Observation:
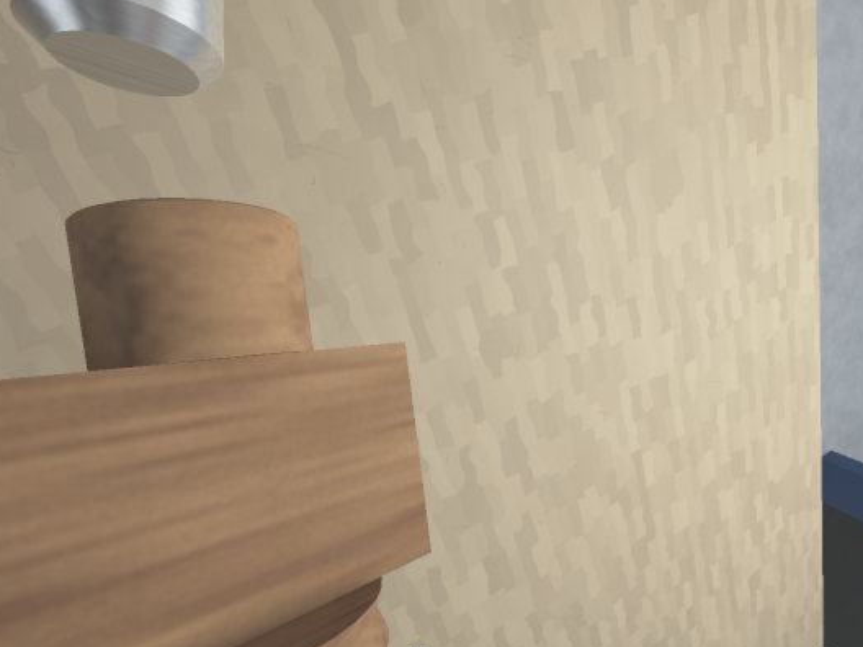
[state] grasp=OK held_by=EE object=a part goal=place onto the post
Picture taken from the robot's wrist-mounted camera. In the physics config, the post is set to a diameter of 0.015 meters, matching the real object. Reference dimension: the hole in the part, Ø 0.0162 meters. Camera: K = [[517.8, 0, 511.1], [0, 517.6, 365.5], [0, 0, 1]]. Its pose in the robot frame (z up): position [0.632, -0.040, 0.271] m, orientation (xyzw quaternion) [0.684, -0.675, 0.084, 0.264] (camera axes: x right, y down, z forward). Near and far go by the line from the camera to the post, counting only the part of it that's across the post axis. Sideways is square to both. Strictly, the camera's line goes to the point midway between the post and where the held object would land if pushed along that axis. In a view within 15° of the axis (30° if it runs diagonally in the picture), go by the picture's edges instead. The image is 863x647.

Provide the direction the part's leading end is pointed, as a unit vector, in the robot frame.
[0.96, 0.07, -0.26]

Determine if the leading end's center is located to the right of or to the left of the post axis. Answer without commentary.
Right

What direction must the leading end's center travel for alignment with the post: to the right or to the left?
Left

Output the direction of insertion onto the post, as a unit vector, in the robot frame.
[0.98, -0.04, -0.21]

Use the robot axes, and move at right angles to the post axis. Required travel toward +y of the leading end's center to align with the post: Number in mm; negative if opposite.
+4.3

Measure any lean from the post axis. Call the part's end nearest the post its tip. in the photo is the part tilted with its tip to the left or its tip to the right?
left

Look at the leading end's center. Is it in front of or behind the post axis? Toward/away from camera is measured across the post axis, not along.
Behind

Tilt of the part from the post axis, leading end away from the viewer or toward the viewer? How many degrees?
4 degrees away

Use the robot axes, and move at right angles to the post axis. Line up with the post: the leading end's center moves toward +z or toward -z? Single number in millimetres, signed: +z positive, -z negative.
+6.6

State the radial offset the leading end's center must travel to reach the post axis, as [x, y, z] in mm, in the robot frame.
[1.6, 4.3, 6.6]

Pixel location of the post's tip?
[127, 67]

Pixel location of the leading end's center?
[192, 226]

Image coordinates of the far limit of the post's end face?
[131, 92]

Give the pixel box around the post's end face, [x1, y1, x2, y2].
[45, 30, 199, 96]

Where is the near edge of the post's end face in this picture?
[123, 37]

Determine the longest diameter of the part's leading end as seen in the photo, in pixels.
232

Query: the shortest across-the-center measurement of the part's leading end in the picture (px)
50

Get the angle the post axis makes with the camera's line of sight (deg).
67

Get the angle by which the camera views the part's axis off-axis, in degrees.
76

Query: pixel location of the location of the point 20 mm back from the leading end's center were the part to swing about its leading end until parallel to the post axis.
[196, 414]

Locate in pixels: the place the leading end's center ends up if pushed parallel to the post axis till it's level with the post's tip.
[189, 108]
